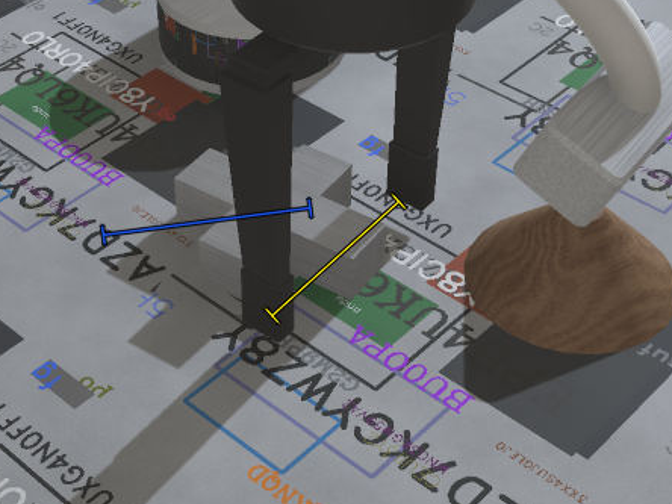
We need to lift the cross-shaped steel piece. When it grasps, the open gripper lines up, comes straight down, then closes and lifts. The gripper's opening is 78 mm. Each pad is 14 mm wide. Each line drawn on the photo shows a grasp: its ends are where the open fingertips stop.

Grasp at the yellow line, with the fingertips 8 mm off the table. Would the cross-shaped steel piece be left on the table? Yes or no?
No
